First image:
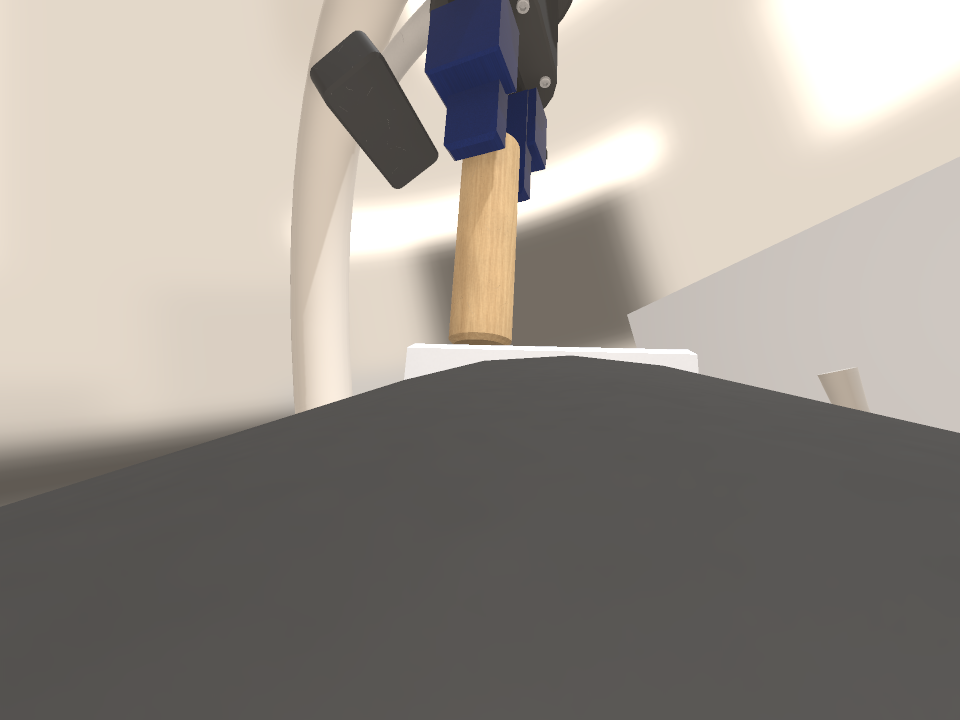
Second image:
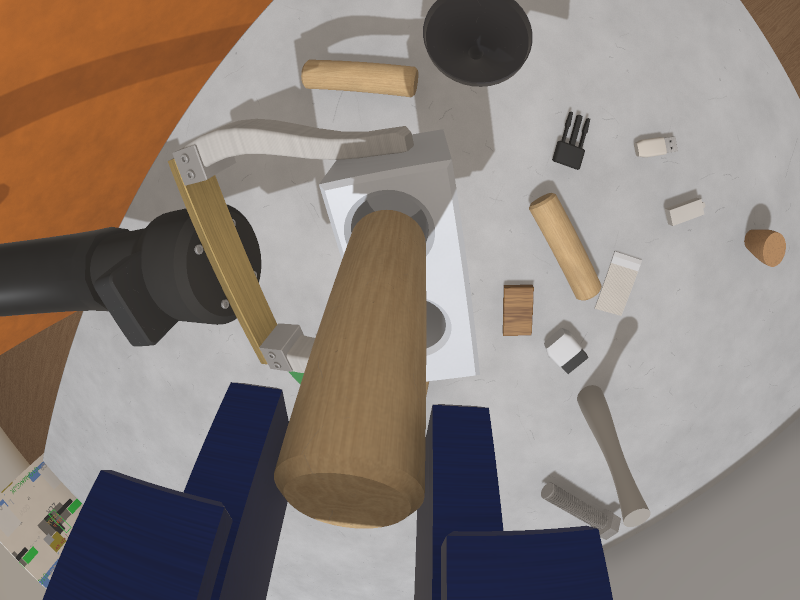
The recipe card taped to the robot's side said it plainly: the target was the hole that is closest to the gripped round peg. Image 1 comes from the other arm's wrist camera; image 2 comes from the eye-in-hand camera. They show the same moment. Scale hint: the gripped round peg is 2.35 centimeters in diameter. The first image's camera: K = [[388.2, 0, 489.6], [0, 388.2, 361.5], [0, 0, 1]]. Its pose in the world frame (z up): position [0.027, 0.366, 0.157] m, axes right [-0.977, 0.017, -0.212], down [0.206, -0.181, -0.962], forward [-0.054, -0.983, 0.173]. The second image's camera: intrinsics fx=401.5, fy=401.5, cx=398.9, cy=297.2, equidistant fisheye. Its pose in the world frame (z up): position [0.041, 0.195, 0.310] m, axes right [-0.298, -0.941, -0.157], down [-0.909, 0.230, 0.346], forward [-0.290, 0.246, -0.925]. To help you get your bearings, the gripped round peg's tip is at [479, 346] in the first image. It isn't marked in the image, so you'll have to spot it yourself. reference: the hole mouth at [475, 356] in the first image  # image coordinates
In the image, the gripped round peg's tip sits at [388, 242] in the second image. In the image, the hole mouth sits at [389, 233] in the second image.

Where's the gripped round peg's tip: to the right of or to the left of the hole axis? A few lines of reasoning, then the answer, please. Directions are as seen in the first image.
Tip at [479, 346], hole at [475, 356]
Gap along the axis ≈ 3.7 mm
Pushed straight in, it lands at [479, 355]
Its miss has a component of 3.4 px to the right
Scale that way ≈ 2.7 px/mm
Offset = 3.4 / 2.7 = 1.3 mm
Answer: right
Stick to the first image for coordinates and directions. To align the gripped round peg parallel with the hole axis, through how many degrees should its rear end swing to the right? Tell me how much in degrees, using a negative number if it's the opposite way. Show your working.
Tip at [479, 346]
50 mm back along its center line: [487, 224]
If it were straight, that would be at [487, 224]
The difference has a component of 0.1 px to the right
At about 2.51 px/mm, that's 0.1 / 2.51 = 0.0 mm
Its rear end leans asin(0.0 / 50) = 0° that way
Answer: 0
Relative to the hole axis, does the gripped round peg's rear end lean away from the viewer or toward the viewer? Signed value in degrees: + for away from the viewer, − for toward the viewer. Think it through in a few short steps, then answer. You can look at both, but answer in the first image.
Tip at [479, 346]
50 mm back along its center line: [487, 224]
If it were straight, that would be at [487, 224]
The difference has a component of 0.3 px toward the viewer
At about 1.38 px/mm, that's 0.3 / 1.38 = 0.2 mm
Its rear end leans asin(0.2 / 50) = 0° that way
Answer: 0
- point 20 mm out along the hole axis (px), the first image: [478, 304]
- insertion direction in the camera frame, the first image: [-0.05, 0.98, -0.21]
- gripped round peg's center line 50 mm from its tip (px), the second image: [370, 350]
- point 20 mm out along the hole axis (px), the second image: [384, 264]
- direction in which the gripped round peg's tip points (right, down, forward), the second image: [0.05, -0.57, 0.82]
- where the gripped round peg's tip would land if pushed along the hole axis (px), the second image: [389, 236]
